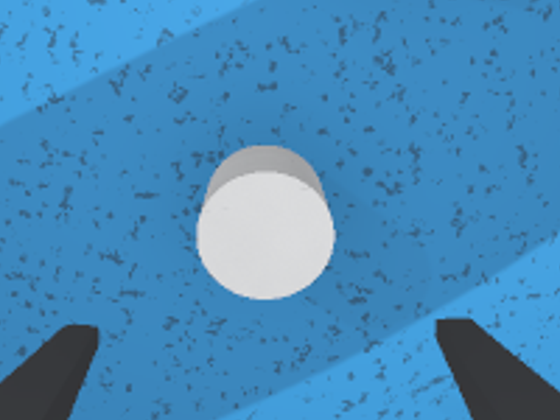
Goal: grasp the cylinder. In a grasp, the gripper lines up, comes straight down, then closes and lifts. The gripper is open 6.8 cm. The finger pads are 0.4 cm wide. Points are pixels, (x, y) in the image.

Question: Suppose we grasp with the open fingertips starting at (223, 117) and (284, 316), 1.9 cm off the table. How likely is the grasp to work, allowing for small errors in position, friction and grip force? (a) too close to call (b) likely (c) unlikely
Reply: b
